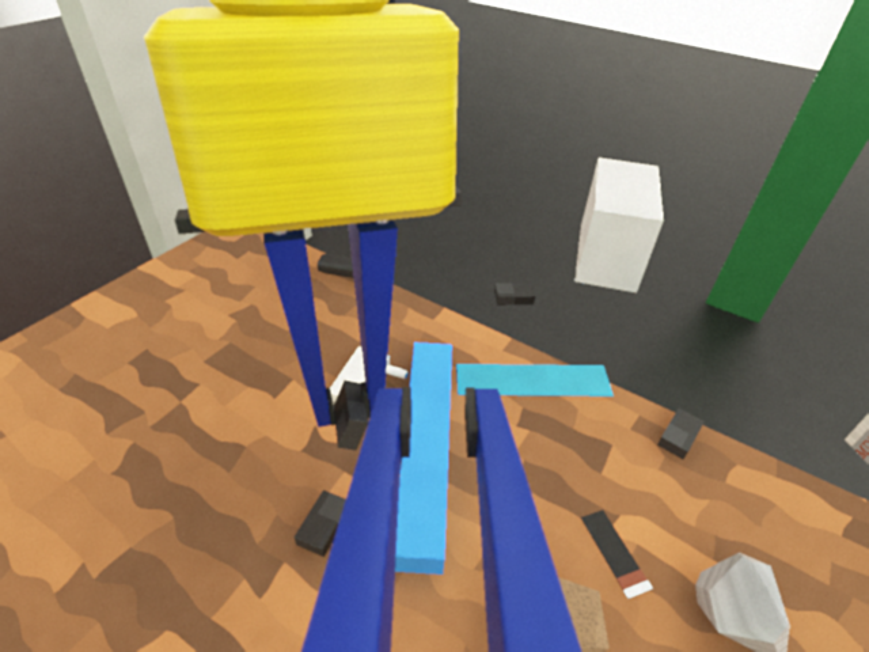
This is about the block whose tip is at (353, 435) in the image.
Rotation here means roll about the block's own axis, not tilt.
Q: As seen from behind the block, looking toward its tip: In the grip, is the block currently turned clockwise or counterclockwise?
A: counterclockwise
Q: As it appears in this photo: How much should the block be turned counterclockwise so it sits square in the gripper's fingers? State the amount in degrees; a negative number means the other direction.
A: 24
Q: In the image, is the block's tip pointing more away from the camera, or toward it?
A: toward
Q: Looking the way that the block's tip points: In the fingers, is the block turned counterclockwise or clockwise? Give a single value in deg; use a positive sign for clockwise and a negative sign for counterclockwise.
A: -24
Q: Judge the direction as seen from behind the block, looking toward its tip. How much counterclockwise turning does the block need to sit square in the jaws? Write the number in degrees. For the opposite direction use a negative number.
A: -24
